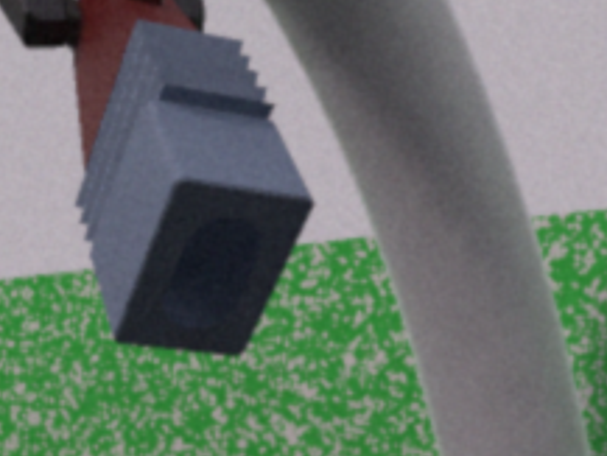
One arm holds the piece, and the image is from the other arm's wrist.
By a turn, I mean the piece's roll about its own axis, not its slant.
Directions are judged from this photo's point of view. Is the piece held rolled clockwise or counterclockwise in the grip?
Clockwise

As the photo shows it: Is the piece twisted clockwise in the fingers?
Yes
